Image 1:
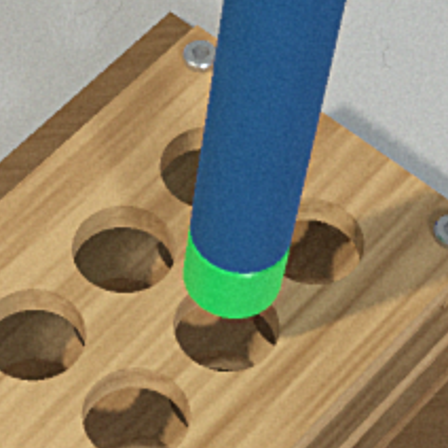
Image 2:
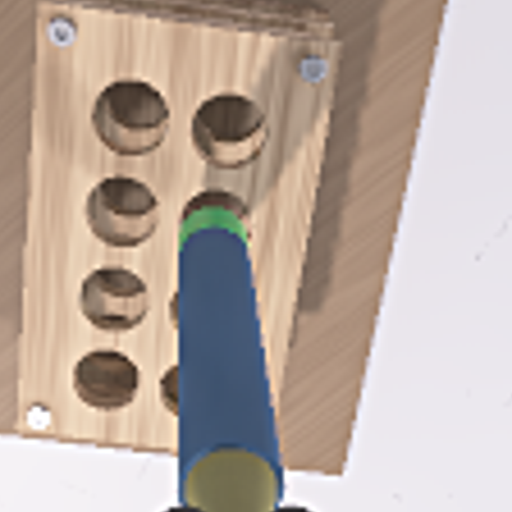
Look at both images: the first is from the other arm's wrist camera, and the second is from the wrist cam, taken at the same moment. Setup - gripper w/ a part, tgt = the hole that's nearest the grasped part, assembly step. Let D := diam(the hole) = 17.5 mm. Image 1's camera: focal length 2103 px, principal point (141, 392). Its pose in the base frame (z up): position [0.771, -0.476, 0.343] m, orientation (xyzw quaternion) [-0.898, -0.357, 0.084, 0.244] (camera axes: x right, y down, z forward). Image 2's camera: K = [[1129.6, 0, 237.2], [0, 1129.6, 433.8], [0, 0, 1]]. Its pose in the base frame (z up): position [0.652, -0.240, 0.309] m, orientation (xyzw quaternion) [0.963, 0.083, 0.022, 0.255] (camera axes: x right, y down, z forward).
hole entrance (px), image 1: (226, 325)
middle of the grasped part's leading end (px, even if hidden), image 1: (231, 278)
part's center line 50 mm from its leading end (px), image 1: (267, 88)
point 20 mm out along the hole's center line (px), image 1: (234, 257)
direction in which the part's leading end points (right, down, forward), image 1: [-0.06, 0.48, 0.88]
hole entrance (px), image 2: (215, 225)
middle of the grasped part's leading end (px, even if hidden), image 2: (212, 238)
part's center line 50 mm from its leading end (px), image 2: (219, 329)
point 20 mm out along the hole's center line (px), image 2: (214, 255)
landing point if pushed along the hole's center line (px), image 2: (213, 221)
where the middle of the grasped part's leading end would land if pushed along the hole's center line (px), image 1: (227, 319)
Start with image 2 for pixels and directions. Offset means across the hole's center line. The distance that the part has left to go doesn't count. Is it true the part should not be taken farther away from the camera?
No
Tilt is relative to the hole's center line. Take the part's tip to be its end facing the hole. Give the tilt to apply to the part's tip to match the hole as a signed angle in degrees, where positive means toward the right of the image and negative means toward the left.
+3°
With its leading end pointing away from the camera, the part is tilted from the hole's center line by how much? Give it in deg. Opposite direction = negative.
0
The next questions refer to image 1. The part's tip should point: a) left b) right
b
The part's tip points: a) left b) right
a
